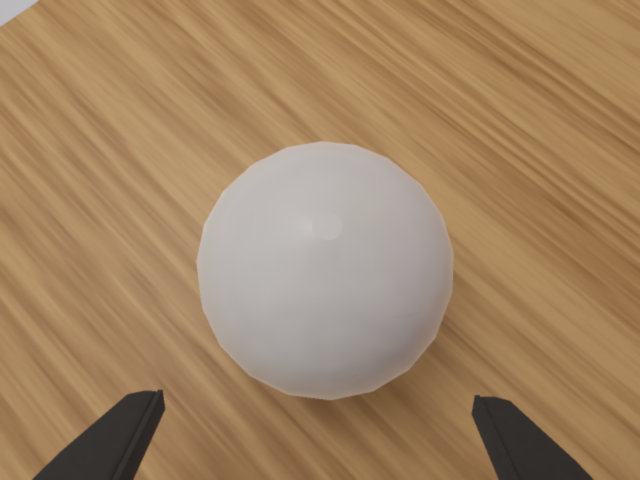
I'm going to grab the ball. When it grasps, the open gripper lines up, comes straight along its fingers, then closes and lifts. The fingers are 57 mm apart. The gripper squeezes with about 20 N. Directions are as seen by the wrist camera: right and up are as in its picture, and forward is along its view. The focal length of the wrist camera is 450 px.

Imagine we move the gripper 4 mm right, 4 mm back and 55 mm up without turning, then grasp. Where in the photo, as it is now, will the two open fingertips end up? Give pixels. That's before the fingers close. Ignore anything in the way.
(180, 95) and (502, 100)

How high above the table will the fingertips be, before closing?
59 mm

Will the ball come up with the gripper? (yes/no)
no
